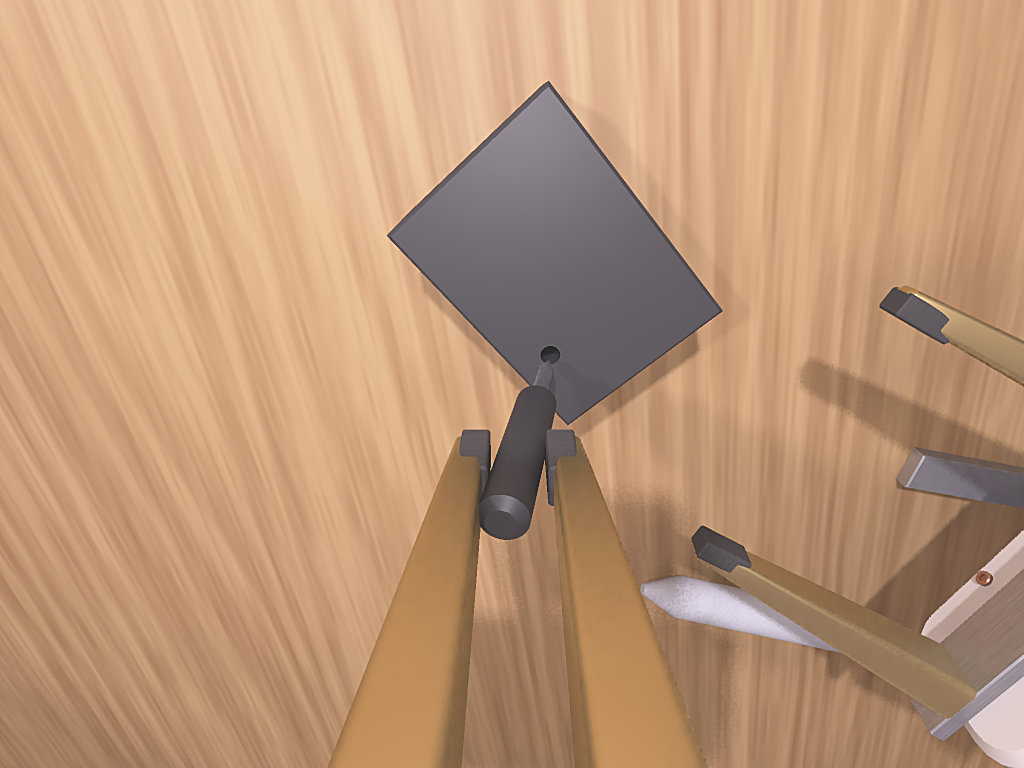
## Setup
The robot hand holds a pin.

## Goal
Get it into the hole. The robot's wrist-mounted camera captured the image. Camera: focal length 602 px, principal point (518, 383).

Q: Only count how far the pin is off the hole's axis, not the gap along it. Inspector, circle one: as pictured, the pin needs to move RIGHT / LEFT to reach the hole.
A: Right
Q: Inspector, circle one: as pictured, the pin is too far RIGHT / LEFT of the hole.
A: Left
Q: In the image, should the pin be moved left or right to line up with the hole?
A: Right
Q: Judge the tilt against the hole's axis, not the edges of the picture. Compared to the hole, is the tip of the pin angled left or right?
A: Right.
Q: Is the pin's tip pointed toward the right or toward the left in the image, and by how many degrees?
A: Toward the right, 9°
